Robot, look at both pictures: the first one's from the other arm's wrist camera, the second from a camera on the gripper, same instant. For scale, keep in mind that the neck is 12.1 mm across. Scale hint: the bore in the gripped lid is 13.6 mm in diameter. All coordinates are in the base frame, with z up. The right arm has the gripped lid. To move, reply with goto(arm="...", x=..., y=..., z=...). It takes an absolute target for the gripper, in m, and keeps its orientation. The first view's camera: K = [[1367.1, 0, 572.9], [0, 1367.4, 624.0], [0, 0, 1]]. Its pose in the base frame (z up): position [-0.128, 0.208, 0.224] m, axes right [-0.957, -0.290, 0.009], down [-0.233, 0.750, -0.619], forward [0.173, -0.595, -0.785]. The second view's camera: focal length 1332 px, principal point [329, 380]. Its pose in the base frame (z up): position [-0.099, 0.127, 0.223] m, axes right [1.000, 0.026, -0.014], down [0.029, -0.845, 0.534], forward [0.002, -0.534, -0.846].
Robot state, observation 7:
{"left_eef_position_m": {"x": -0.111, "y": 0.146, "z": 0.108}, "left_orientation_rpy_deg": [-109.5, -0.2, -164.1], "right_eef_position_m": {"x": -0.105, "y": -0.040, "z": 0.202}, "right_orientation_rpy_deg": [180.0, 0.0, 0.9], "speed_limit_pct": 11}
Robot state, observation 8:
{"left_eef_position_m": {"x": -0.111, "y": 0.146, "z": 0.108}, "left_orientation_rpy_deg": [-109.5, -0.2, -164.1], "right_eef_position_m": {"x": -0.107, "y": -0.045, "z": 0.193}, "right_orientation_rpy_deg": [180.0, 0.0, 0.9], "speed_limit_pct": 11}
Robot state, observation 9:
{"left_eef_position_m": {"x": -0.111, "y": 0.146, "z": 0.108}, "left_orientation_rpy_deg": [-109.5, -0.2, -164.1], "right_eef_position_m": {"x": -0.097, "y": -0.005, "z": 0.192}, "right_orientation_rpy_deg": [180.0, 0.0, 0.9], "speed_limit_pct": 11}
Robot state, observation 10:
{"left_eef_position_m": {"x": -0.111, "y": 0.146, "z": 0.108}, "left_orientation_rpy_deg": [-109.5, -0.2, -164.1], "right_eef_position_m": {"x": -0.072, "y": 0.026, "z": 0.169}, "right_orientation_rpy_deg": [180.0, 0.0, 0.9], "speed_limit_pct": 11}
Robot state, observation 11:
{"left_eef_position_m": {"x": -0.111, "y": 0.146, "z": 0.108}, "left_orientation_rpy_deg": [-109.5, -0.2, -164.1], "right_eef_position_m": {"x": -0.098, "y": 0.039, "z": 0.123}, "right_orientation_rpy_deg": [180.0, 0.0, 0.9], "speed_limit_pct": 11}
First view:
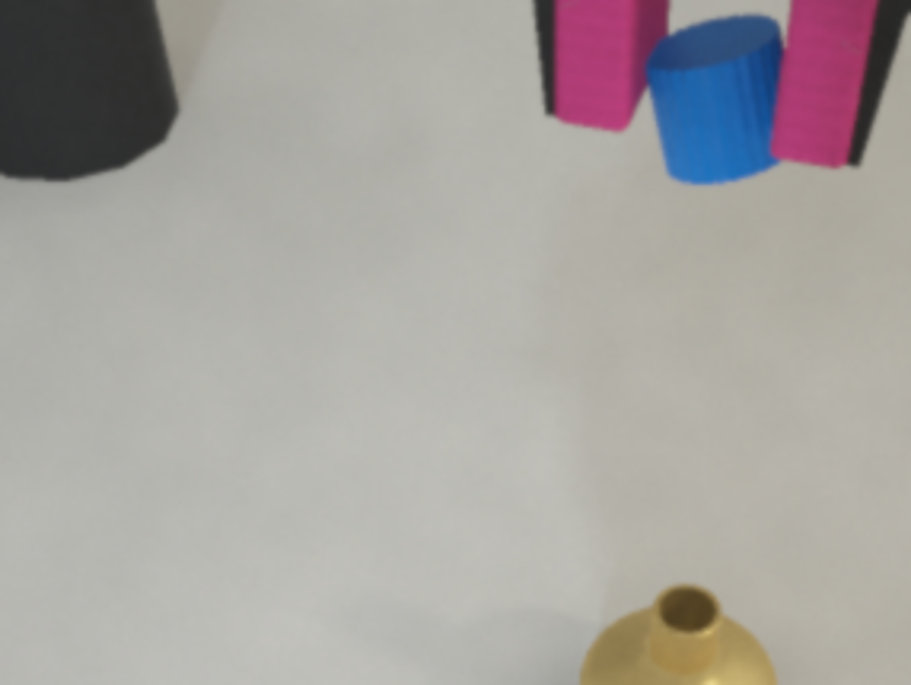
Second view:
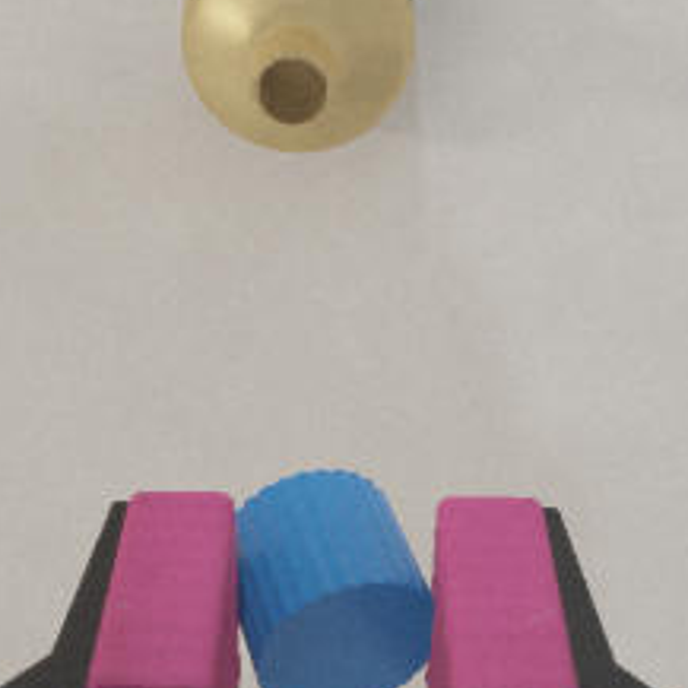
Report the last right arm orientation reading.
[180.0, 0.0, 0.9]
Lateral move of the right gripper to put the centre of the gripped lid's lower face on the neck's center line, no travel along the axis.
goto(arm="right", x=-0.102, y=0.059, z=0.123)
